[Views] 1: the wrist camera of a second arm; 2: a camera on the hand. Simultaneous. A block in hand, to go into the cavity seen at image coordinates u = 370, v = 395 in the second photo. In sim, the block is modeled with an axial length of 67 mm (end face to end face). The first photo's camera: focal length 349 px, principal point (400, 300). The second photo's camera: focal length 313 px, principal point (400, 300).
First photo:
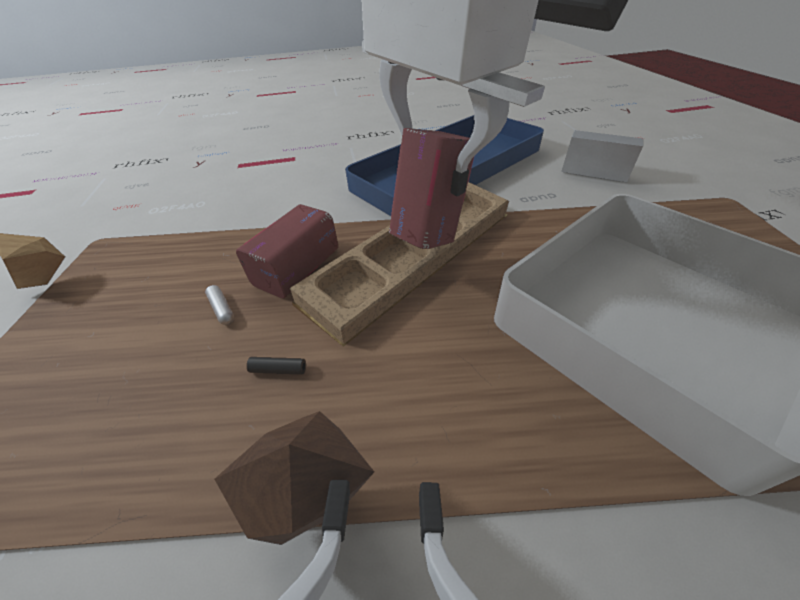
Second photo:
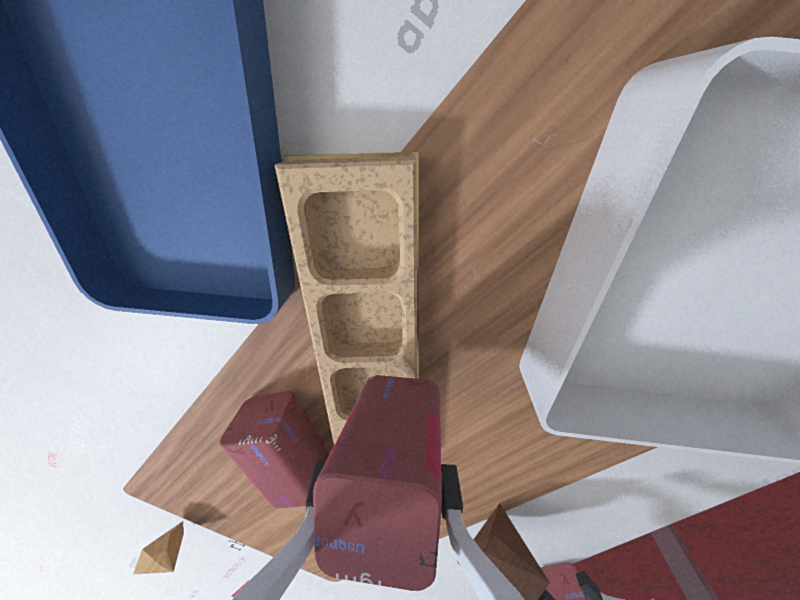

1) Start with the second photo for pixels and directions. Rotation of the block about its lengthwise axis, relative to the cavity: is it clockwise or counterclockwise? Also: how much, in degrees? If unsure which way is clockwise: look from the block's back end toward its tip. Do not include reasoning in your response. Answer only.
3 deg clockwise
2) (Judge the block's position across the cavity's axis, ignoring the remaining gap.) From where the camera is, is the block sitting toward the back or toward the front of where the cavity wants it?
front
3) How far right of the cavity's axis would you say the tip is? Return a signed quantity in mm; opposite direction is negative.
16.7
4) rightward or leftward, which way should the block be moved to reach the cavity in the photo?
leftward
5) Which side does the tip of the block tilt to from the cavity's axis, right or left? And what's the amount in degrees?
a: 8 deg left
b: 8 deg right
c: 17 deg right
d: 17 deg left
b
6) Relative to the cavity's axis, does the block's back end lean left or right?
left
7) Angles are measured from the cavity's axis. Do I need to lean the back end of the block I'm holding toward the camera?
No.
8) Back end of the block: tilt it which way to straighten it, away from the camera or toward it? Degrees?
Away from the camera, 18°
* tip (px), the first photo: (421, 237)
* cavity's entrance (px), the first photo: (396, 250)
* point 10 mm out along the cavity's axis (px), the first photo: (396, 239)
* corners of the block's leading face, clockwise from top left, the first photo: (386, 232), (419, 225), (456, 241), (424, 250)
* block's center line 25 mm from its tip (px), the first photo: (428, 202)
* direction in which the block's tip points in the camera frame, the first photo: [-0.15, 0.86, 0.50]
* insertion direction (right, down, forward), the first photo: [-0.01, 0.66, 0.75]
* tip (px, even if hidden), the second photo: (401, 411)
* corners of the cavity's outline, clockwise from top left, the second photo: (331, 370), (403, 369), (405, 417), (340, 419)
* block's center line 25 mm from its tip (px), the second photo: (394, 443)
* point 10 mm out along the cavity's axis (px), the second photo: (369, 409)
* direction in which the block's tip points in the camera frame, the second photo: [0.12, -0.20, 0.97]
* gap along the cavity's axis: 17.6 mm
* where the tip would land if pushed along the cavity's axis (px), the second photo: (401, 385)
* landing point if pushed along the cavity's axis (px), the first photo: (420, 255)
